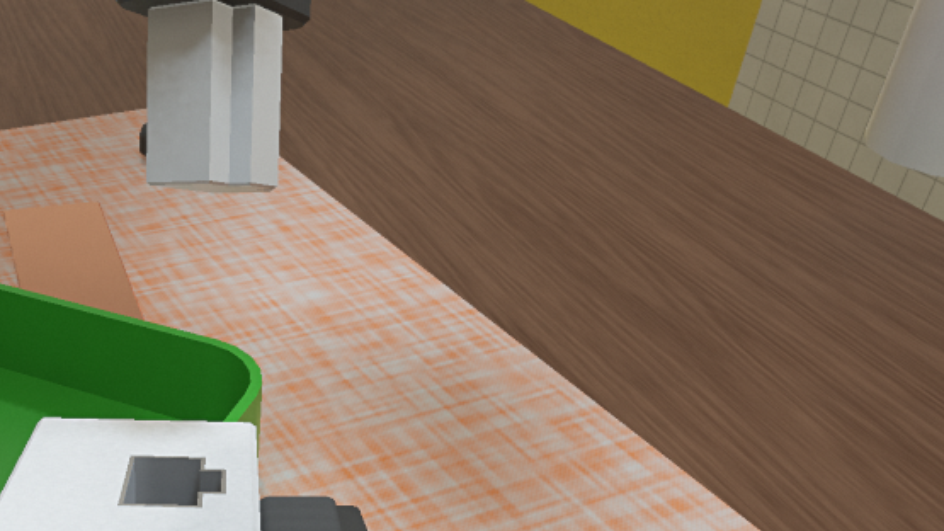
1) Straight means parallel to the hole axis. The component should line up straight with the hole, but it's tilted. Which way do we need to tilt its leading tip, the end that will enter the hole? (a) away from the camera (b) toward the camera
a
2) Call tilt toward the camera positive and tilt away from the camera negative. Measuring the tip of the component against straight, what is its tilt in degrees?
+11°
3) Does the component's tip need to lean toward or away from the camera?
It needs to lean away from the camera.
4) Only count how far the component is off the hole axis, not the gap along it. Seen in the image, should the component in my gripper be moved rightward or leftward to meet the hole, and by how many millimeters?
Leftward, 4 mm
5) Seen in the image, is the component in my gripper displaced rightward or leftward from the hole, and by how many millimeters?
Rightward, 4 mm
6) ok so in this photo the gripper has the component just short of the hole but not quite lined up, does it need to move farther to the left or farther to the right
farther to the left
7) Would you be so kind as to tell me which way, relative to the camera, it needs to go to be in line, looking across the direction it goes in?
Toward the camera
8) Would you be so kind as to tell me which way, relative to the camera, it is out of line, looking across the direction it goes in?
Away from the camera
